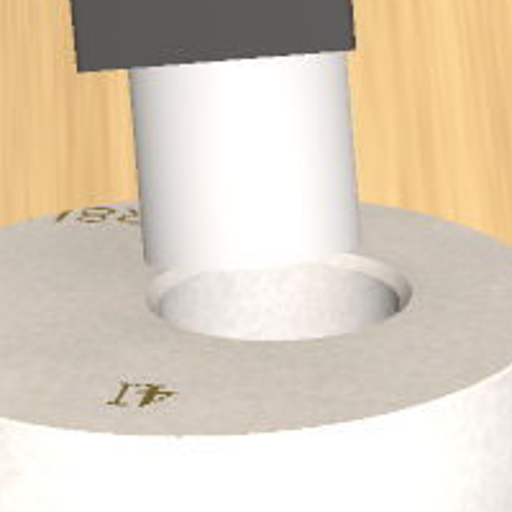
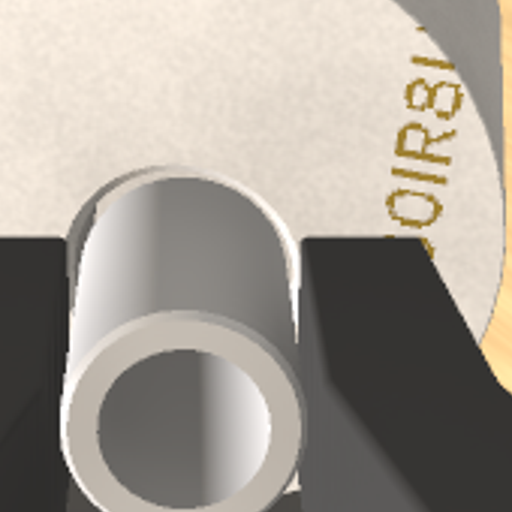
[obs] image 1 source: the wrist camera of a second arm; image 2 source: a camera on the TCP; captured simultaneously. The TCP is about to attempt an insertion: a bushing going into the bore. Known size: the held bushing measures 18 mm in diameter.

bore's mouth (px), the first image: (278, 290)
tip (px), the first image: (252, 249)
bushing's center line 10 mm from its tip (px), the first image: (242, 129)
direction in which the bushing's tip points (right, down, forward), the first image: [0.08, 1.00, 0.03]
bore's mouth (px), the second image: (181, 278)
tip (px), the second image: (183, 275)
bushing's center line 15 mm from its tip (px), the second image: (183, 352)
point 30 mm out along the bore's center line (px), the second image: (115, 467)
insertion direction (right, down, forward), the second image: [0.16, -0.25, 0.95]
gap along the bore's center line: 3.3 mm
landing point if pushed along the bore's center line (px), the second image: (189, 258)
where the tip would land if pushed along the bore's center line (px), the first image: (253, 287)
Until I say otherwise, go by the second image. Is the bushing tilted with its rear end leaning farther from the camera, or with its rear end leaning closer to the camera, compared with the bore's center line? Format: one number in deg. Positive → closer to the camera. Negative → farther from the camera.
6
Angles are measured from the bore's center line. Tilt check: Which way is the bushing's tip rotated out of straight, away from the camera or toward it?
The tip is rotated 6° away from the camera.
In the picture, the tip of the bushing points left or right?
left
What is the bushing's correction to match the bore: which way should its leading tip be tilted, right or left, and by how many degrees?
Right, 8 degrees
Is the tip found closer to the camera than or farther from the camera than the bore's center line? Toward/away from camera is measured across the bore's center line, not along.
closer
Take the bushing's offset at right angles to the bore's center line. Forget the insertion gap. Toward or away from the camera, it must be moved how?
Away from the camera
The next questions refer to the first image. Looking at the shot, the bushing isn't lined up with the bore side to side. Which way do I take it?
Right
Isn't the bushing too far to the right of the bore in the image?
No
